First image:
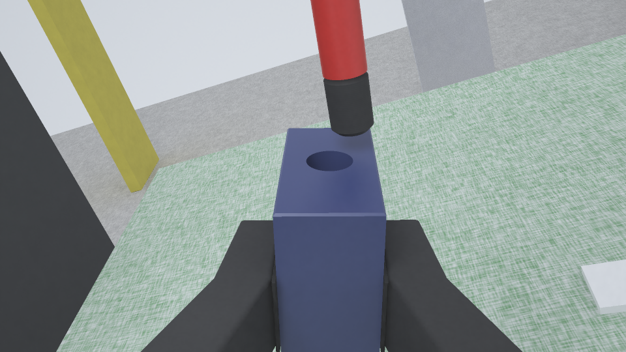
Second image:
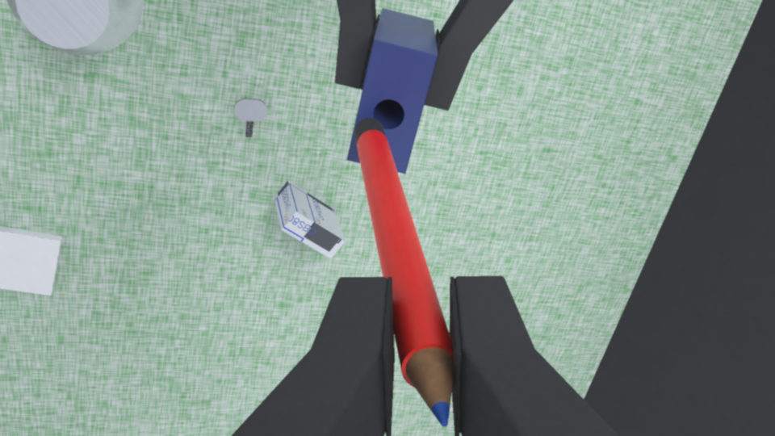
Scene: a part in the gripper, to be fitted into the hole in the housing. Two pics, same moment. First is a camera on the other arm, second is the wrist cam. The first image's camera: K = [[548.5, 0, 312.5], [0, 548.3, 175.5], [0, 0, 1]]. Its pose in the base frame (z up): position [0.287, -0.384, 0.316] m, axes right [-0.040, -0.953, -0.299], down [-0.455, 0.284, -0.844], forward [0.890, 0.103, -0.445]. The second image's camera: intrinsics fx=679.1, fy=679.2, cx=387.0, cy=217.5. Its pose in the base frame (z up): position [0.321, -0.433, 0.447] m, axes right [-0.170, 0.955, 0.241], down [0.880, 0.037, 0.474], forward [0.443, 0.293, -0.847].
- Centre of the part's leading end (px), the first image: (353, 129)
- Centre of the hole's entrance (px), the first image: (329, 160)
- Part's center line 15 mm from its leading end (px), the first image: (342, 53)
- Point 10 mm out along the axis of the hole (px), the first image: (329, 110)
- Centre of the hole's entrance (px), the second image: (388, 114)
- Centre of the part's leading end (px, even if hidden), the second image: (368, 130)
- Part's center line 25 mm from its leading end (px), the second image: (377, 164)
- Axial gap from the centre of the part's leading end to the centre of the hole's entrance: 4.4 mm
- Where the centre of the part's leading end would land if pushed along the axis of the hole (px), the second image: (369, 125)
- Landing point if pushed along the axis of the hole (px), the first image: (352, 150)
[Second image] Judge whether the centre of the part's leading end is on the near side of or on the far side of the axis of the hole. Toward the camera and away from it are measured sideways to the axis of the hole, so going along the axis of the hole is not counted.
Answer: Far side
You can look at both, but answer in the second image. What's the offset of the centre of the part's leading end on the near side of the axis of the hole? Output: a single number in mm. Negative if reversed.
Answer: -4.2
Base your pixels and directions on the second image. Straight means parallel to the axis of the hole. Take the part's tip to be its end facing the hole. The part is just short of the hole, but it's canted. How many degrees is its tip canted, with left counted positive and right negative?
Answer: +8.3°
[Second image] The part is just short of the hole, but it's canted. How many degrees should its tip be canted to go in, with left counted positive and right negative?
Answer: -8.3°
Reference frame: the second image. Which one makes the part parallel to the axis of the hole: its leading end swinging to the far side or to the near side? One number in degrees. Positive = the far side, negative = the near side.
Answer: -1.3
